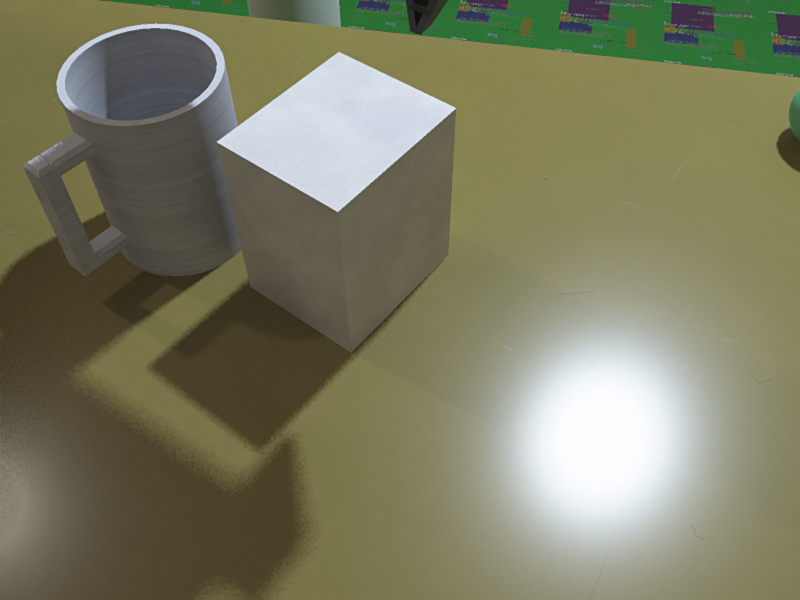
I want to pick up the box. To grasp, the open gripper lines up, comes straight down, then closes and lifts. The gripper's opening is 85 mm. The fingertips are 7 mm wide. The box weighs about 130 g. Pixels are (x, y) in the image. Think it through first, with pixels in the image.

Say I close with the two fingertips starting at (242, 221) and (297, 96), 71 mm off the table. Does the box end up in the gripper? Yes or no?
Way in: clear.
The fingers overlap it by 24 mm from their tips.
They meet a corner or a slope.
That's too steep for friction to hold.
Answer: No
